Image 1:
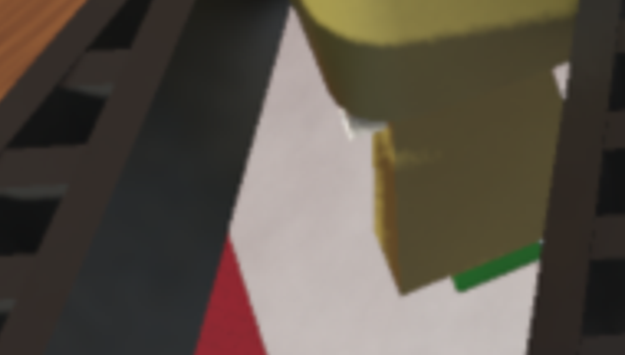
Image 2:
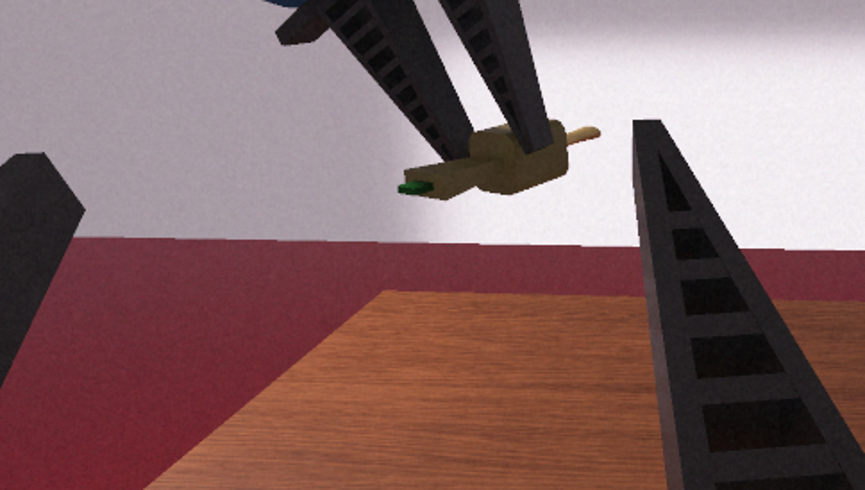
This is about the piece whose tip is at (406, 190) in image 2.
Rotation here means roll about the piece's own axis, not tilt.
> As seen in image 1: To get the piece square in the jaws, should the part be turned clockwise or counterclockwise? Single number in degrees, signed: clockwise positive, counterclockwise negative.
27.9
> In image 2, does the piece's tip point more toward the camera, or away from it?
Toward
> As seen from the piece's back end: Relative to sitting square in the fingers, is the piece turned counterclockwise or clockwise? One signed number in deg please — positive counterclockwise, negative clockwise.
27.9
